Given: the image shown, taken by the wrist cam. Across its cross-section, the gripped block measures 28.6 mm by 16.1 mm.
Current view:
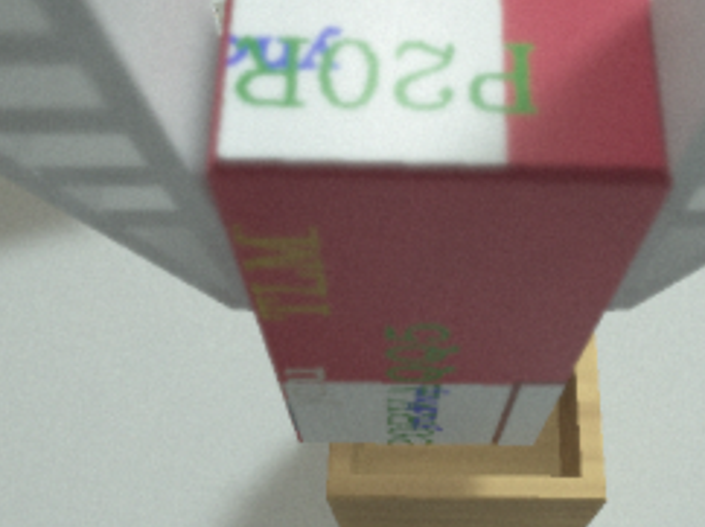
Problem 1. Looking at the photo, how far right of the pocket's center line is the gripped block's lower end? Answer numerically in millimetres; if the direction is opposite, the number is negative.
-6.5
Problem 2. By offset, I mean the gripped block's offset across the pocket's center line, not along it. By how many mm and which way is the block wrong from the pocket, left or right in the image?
6.5 mm left
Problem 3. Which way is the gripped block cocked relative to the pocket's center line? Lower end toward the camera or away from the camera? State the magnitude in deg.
1° away
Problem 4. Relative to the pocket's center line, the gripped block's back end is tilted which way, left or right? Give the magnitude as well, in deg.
2° right
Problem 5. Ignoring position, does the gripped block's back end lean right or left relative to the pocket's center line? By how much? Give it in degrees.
2° right
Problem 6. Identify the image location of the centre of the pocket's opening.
(466, 411)
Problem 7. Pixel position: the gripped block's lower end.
(416, 383)
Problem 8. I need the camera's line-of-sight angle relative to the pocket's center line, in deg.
19
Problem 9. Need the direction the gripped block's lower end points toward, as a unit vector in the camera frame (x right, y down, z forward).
[-0.04, 0.38, 0.92]
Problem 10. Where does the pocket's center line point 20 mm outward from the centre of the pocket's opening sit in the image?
(472, 354)
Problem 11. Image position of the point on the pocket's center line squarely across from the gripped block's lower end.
(468, 391)
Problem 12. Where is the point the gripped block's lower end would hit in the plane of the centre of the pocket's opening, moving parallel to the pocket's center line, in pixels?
(417, 404)
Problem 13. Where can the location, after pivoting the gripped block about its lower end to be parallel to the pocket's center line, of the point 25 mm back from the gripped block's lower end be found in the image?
(413, 295)
